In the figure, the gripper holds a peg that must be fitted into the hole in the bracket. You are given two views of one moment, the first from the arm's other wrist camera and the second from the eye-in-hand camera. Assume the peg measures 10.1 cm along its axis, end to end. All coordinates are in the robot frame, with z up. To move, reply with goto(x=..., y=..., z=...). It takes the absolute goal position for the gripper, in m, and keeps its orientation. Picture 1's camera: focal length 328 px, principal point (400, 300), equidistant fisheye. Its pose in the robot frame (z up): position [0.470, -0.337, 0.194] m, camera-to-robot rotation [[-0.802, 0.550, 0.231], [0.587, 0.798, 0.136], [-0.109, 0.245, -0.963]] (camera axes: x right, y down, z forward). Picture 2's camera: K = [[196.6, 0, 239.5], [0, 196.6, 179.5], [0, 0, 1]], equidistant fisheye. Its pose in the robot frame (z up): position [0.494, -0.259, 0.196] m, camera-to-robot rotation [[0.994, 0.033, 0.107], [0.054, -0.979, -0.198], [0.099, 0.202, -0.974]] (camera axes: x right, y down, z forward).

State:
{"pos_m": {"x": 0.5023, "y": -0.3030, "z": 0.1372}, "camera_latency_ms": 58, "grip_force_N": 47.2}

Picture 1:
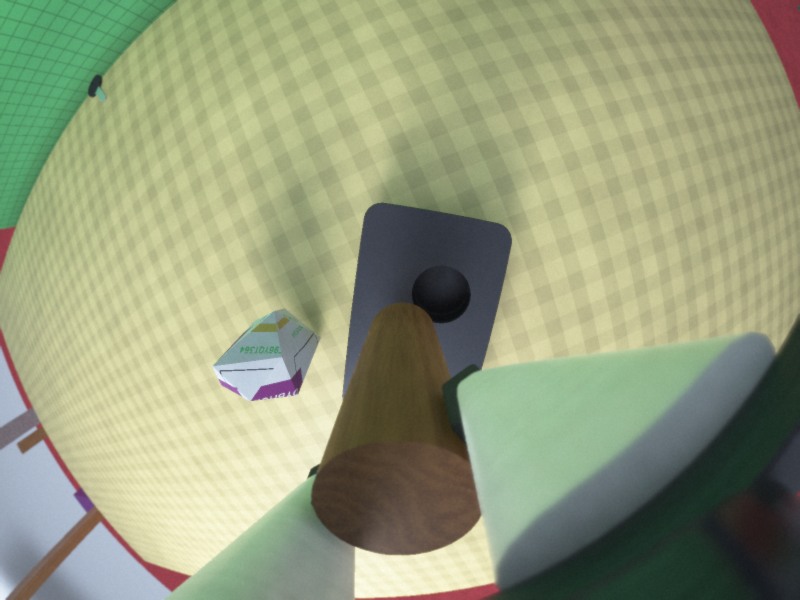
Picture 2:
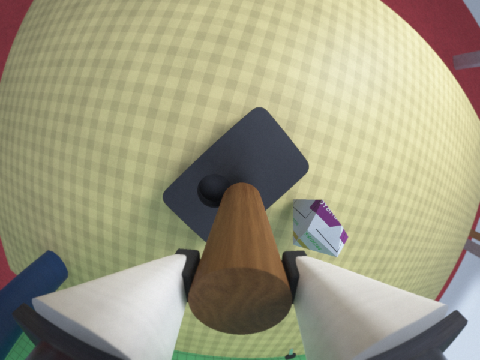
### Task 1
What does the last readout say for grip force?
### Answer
47.2 N
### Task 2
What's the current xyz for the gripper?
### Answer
{"x": 0.5023, "y": -0.3030, "z": 0.1372}
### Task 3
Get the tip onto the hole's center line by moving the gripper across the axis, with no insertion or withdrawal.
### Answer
goto(x=0.4812, y=-0.3027, z=0.1372)
